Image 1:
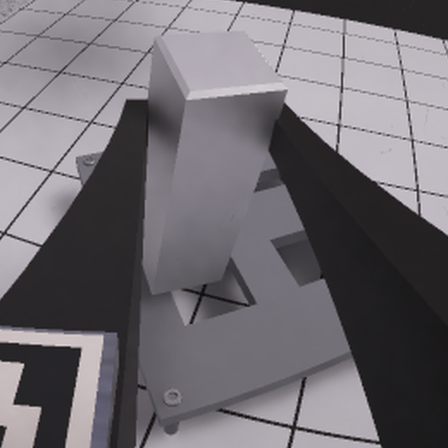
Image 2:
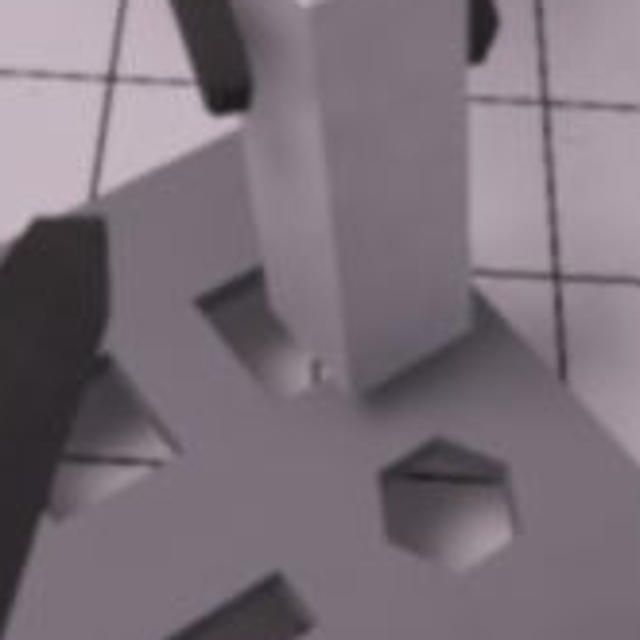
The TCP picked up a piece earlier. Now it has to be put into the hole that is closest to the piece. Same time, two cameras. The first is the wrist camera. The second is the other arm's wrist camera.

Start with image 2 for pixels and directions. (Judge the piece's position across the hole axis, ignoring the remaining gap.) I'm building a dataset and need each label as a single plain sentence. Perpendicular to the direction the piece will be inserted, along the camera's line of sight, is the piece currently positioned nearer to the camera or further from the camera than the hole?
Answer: It is positioned nearer to the camera.
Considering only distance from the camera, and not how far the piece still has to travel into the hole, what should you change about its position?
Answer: Move it farther from the camera
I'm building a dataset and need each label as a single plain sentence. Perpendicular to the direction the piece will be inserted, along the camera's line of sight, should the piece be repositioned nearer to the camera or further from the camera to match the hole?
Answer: It should be repositioned further from the camera.
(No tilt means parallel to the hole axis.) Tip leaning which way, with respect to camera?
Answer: Toward the camera.
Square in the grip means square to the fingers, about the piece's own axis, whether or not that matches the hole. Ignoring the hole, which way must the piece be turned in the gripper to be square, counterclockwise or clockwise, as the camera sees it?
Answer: It must be turned clockwise in the gripper.
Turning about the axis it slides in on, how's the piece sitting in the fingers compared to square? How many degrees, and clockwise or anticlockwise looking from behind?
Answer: 16 degrees anticlockwise
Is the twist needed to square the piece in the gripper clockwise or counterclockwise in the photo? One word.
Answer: clockwise
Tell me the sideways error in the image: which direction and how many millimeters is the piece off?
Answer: Right, 12.9 mm
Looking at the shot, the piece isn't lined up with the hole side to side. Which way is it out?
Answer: Right
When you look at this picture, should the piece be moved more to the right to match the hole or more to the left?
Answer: left
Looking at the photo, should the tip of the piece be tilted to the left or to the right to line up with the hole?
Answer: To the left.
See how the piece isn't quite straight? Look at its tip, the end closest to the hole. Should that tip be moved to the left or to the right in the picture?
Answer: Left
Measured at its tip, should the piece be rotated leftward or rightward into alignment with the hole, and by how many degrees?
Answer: Leftward, 7°
